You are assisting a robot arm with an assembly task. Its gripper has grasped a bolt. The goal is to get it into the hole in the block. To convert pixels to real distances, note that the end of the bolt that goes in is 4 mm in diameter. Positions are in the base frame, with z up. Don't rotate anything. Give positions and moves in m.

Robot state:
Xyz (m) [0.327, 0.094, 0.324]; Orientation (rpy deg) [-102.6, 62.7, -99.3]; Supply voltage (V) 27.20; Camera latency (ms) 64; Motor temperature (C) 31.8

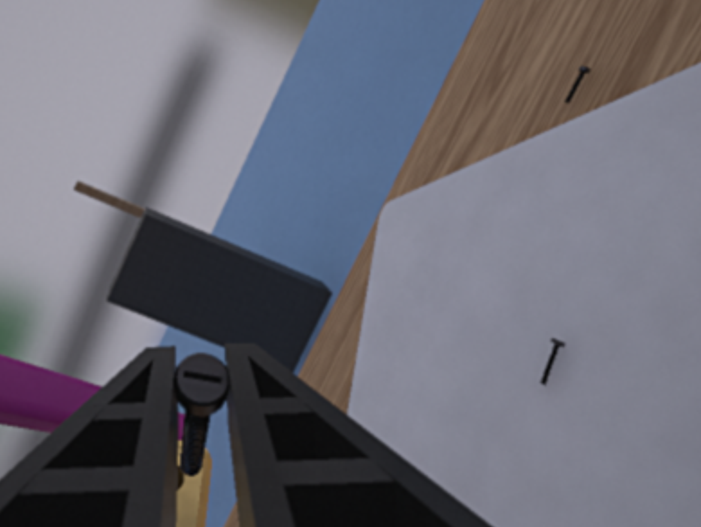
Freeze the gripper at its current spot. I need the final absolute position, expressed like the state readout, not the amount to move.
[0.327, 0.094, 0.324]

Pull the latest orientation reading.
[-102.6, 62.7, -99.3]
